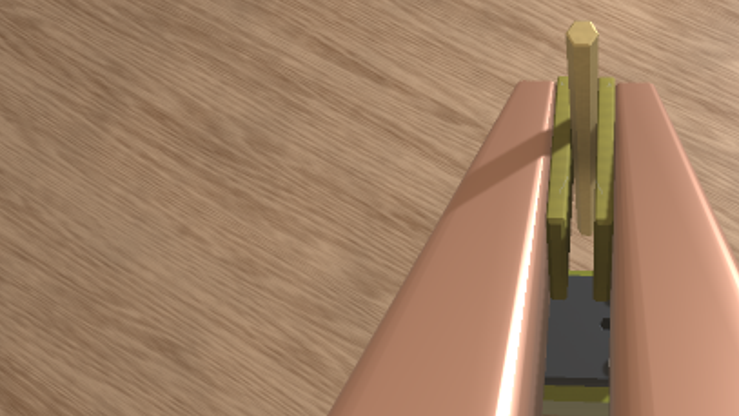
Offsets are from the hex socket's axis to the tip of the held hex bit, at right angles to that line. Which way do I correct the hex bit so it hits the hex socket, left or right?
right

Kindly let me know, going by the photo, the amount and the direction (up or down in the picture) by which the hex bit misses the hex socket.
Up, 4.7 mm

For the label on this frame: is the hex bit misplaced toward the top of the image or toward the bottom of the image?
Top

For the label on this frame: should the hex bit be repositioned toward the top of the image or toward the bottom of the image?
Bottom
